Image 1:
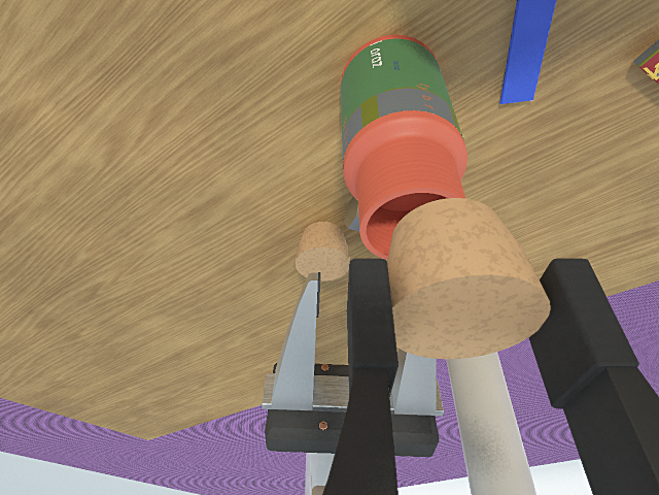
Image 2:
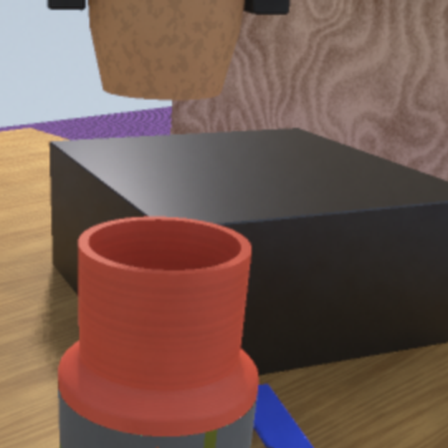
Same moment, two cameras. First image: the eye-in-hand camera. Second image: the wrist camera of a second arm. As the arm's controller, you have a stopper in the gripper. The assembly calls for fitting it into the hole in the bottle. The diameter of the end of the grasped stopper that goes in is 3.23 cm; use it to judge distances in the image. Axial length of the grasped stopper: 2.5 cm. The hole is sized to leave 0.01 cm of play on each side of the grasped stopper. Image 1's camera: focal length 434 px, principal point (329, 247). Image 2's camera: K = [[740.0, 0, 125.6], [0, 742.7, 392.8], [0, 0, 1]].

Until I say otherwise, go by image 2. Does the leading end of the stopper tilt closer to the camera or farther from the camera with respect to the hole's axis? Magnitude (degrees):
0°

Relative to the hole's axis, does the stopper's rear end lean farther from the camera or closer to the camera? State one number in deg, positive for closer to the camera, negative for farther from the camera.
0

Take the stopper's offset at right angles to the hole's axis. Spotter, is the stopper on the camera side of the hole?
No
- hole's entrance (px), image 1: (414, 228)
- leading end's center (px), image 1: (444, 236)
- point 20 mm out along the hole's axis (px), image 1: (423, 277)
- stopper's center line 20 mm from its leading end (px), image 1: (460, 304)
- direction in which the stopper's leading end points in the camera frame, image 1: [0.00, -0.76, 0.65]
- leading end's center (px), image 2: (161, 90)
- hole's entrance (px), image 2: (164, 242)
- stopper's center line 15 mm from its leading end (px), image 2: (165, 15)
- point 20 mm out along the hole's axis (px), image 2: (169, 144)
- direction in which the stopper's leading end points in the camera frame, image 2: [-0.02, 0.86, 0.50]
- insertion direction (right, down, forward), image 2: [-0.02, 0.86, 0.50]
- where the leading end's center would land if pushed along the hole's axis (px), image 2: (156, 207)
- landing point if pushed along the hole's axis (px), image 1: (429, 168)

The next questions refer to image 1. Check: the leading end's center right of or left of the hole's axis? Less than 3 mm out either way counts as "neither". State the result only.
right
